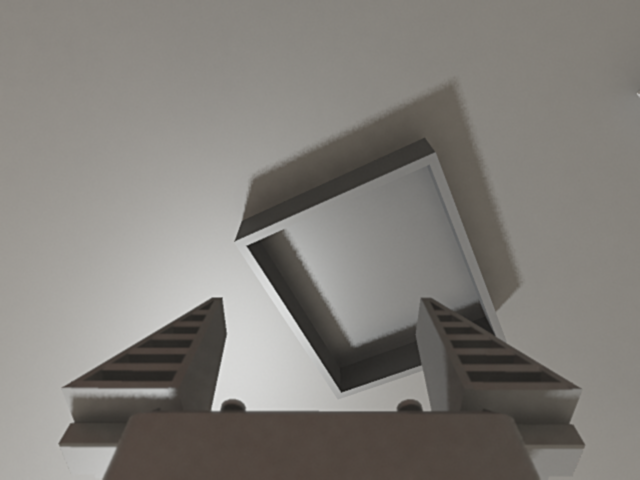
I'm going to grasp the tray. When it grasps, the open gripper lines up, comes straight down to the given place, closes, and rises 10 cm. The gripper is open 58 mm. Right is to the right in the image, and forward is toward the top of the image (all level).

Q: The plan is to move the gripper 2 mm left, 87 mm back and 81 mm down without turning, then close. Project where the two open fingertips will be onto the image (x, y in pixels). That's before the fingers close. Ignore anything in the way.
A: [265, 350] and [370, 350]

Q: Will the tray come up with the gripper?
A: Yes.

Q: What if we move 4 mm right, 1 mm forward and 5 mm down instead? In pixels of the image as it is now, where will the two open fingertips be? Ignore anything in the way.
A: [240, 303] and [427, 304]

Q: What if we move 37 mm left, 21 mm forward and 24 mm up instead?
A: [35, 305] and [285, 306]

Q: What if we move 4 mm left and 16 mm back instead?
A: [219, 355] and [401, 356]
